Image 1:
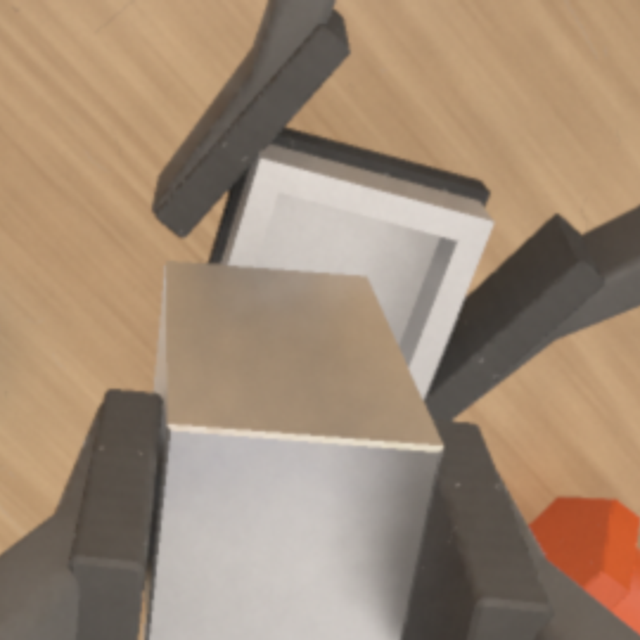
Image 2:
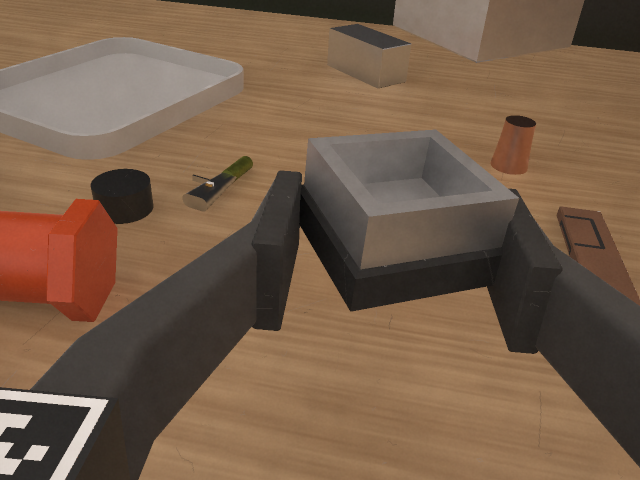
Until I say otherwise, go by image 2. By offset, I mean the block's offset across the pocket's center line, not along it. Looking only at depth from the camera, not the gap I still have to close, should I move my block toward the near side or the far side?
Toward the near side.
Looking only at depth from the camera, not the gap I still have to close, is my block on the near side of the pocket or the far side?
It's on the far side.
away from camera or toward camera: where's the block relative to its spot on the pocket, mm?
away from camera, 9.9 mm
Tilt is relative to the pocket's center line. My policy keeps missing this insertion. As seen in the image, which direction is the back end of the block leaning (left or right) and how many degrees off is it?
Left, 2 degrees
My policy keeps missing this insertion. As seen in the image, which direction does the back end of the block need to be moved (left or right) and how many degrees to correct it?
Right, 2 degrees
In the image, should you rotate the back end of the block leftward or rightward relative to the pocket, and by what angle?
Rightward, 2°
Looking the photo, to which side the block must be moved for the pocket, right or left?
Left
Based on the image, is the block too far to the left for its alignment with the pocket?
No
